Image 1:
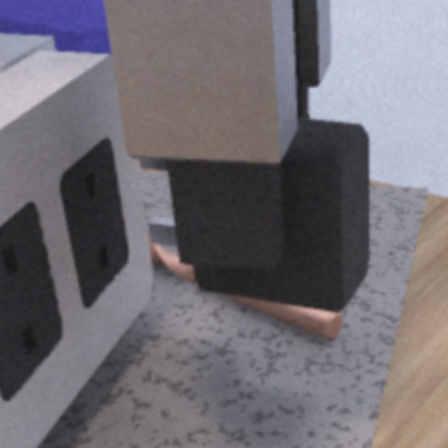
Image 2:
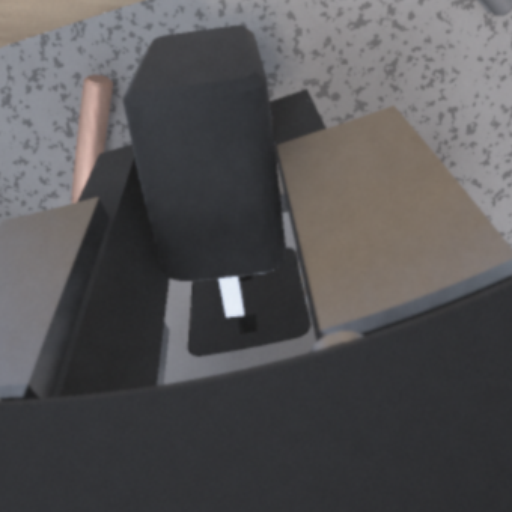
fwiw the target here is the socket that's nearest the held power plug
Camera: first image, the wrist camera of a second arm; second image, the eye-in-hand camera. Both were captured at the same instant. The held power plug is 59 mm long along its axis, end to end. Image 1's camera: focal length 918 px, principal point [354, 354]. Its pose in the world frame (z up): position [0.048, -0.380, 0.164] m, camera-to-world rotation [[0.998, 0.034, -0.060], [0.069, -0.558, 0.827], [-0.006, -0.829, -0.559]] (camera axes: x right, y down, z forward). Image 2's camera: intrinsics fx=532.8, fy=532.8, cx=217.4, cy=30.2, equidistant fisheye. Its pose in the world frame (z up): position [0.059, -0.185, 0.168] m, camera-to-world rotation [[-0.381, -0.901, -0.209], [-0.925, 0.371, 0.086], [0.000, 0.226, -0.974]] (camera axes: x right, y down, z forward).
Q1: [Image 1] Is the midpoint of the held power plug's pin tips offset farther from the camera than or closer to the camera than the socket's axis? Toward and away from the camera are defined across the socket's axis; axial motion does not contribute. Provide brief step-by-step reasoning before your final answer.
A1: Image 1: tip at [146, 192], socket at [97, 222]
Image 2: tip at [233, 279], socket at [245, 297]
Let g be the gap along the axis, d the offset away from image 1's camera, and s the offset downward in image 1
s ≈ -9.3 mm
In image 1 it looks 12.3 mm out along the axis: 0.9 g + 0.44 d + 0.01 s = 12.3
In image 2 it looks -1.4 mm across the axis (right is positive): -0.81 d + 0.59 s = -1.4
Solving: g = 16.2 mm, d = -5.0 mm
=> closer
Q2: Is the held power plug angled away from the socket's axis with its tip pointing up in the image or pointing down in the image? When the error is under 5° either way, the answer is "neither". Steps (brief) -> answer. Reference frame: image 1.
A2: Tip at [146, 192]
50 mm back along its center line: [322, 216]
If it were straight, that would be at [328, 207]
The difference has a component of 10.0 px down in the image
At about 3.94 px/mm, that's 10.0 / 3.94 = 2.5 mm
Its tail end leans asin(2.5 / 50) = 3° that way, so its tip points up in the image
=> neither
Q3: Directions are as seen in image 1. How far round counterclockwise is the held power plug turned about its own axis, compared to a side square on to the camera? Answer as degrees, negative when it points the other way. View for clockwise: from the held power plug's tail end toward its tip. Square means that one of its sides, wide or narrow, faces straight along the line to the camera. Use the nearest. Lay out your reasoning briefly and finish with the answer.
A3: Across its tip, its midline runs from [139, 142] to [153, 239]
Square to the camera, that would run from [152, 139] to [141, 245]
So it's rolled about 27° counterclockwise
=> 27
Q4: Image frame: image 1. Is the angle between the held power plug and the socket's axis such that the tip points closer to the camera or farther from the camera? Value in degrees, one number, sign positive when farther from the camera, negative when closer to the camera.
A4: 6
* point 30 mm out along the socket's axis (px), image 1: [200, 231]
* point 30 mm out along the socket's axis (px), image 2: [218, 213]
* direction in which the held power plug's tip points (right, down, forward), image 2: [0.14, 0.96, 0.22]
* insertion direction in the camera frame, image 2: [0.26, 0.94, 0.22]
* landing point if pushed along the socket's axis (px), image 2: [248, 322]
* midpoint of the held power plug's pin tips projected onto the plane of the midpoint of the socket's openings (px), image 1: [90, 187]
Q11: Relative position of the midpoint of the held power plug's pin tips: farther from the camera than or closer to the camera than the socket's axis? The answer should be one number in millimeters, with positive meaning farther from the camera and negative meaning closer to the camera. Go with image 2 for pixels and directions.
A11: -10.5
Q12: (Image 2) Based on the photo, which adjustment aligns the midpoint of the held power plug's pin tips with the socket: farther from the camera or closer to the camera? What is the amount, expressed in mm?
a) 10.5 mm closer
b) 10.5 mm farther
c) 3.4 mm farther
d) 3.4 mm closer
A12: b
